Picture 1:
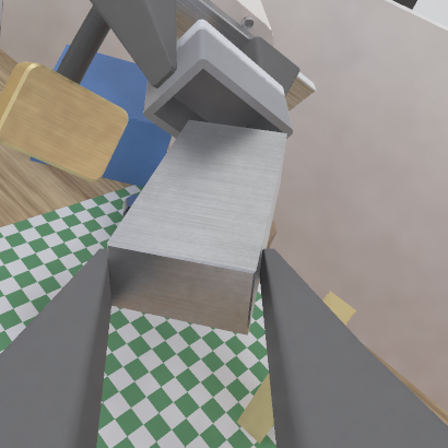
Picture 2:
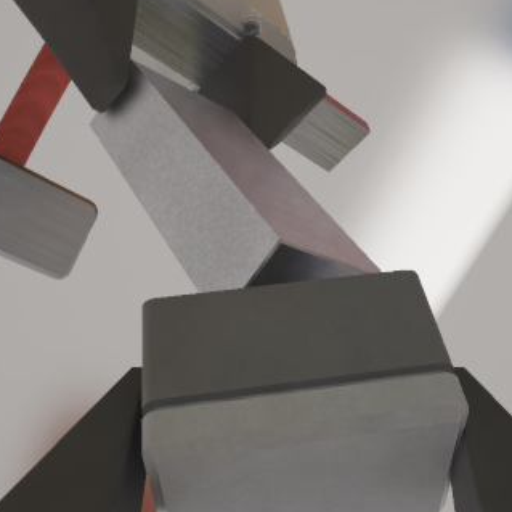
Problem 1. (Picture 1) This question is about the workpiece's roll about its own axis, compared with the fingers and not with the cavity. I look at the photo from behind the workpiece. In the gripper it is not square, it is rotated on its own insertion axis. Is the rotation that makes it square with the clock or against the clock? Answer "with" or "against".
against
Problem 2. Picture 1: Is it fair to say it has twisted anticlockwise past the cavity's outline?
Yes
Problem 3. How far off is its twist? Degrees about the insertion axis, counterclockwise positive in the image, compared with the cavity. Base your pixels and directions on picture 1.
+42.2
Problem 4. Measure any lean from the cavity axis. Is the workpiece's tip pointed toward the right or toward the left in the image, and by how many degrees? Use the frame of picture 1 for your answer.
Toward the right, 12.9°
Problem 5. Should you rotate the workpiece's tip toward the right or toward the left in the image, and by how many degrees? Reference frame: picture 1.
Toward the left, 12.9°
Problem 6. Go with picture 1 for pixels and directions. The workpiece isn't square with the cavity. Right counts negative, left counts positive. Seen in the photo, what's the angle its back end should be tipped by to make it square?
-12.9°
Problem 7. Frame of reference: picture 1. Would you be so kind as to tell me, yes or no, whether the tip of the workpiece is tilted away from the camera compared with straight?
Yes
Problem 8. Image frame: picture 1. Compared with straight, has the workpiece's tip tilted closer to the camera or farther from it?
Farther from the camera.
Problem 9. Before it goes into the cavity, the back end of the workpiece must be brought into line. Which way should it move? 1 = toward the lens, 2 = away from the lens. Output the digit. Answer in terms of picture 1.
2
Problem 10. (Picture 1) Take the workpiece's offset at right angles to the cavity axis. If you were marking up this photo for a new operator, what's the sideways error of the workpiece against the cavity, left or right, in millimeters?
Right, 3.9 mm
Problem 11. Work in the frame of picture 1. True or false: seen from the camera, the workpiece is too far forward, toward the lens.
False
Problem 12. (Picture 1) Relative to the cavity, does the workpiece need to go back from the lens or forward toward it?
Forward toward the lens, 4.0 mm.
